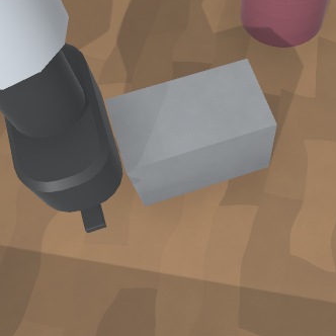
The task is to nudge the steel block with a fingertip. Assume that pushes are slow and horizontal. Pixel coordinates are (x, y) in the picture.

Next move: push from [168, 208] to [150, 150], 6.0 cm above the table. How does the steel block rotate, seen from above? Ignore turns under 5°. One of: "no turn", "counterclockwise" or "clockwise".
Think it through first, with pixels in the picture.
In the picture, it goes mostly up.
The center of mass is at [193, 136]. Projected to the push's height, it's at [190, 118].
The push's line passes left of the center of mass.
Pushing up, left of the center of mass, turns it clockwise.
Answer: clockwise
